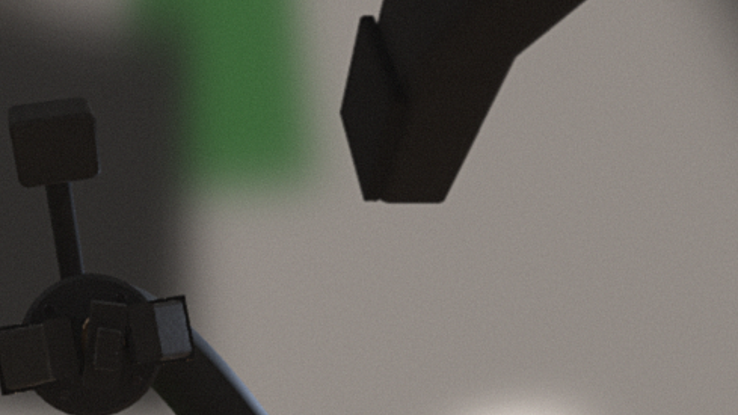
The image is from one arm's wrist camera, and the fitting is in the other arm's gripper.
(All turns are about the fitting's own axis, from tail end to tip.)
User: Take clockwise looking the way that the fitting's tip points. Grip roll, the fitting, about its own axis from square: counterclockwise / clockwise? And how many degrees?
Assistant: 16.2 degrees counterclockwise
